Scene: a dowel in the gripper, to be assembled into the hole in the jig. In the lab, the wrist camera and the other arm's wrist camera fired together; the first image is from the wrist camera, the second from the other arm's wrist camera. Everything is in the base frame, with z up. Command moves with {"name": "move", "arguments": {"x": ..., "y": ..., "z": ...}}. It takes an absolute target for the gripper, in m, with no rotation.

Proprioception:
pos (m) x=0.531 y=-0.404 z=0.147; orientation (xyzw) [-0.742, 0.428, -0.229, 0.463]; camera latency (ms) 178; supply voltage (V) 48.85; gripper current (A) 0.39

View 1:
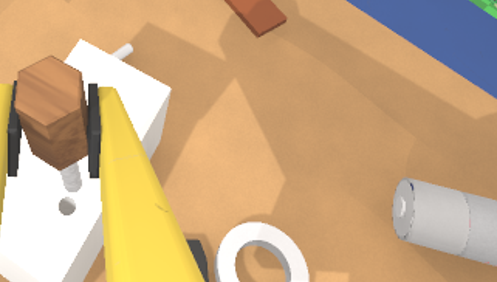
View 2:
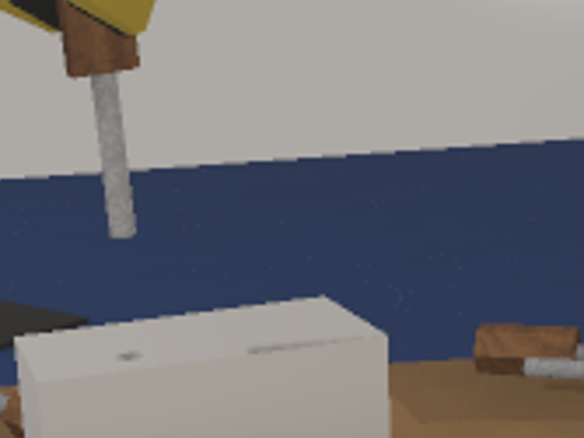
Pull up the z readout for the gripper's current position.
0.147 m
